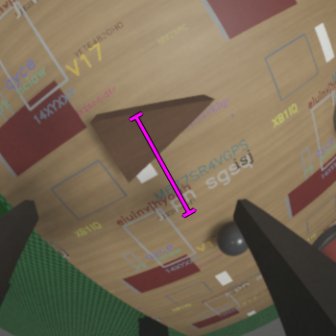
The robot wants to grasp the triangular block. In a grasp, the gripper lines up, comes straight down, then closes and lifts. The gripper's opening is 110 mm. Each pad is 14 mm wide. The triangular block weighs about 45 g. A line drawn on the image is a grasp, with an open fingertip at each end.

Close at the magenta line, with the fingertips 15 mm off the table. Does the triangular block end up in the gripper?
No
